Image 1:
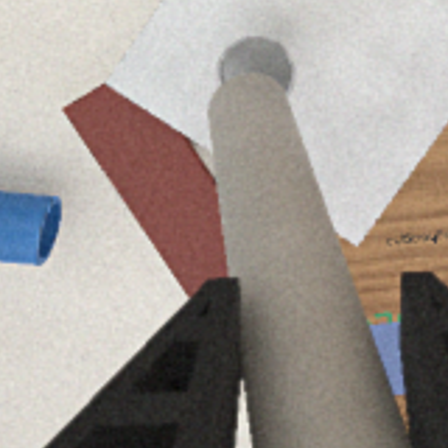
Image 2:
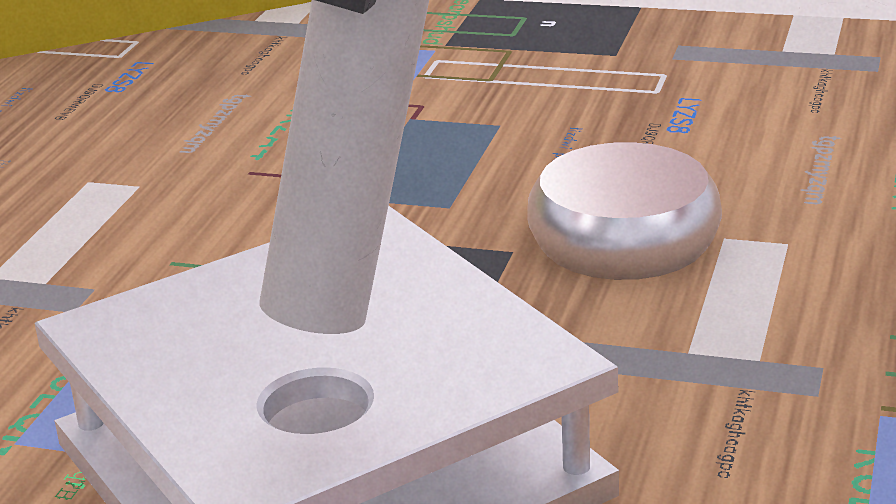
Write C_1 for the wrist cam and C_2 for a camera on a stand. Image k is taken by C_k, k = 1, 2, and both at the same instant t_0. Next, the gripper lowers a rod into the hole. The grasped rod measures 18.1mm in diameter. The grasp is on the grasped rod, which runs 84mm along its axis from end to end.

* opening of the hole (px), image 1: (255, 75)
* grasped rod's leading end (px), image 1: (248, 109)
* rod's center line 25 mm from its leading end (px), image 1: (265, 181)
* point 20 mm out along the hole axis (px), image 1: (247, 106)
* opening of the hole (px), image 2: (315, 399)
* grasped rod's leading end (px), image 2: (312, 310)
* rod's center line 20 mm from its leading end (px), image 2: (333, 199)
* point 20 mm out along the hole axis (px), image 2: (304, 300)
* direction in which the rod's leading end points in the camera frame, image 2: [-0.20, 0.92, 0.35]
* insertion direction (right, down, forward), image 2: [0.06, 0.87, 0.49]
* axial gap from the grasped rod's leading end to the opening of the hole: 18.2 mm
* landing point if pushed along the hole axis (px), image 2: (322, 401)
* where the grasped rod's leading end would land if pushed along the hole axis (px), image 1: (255, 80)
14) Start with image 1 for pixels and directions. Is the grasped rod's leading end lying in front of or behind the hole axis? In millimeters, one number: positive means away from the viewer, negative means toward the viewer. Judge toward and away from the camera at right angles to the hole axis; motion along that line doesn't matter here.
1.4
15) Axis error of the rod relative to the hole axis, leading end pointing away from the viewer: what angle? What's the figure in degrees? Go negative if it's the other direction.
-7
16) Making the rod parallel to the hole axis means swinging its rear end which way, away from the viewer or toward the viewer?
toward
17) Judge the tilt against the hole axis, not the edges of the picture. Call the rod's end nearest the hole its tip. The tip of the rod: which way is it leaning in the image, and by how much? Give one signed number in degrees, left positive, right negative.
15°
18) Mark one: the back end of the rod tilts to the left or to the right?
right
